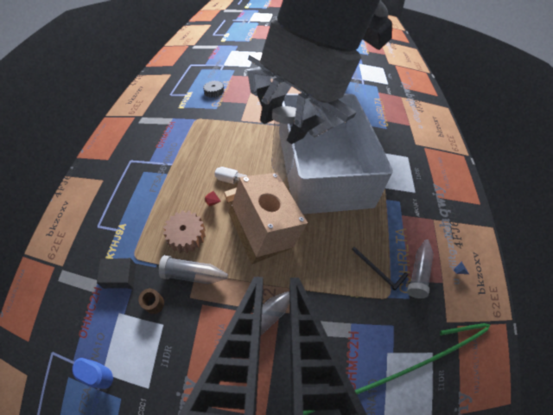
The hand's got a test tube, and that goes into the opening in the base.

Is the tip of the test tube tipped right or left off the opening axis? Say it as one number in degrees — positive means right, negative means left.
14
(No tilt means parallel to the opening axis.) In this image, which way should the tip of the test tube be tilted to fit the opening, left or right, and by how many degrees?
Left, 14 degrees
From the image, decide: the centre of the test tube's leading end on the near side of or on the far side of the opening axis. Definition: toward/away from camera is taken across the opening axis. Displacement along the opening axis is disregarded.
Far side
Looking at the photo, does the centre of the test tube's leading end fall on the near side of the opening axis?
No
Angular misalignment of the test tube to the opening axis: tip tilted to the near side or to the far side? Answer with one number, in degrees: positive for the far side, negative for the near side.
-6
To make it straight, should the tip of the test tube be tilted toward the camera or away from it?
The tip should be tilted 6° away from the camera.
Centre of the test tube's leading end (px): (280, 180)
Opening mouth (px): (269, 202)
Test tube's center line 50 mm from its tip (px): (284, 135)
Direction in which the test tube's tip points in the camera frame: [-0.07, 0.77, 0.63]
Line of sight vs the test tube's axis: 56°
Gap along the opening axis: 29.1 mm
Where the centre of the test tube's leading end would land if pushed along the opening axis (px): (272, 199)
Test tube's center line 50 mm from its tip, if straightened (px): (296, 142)
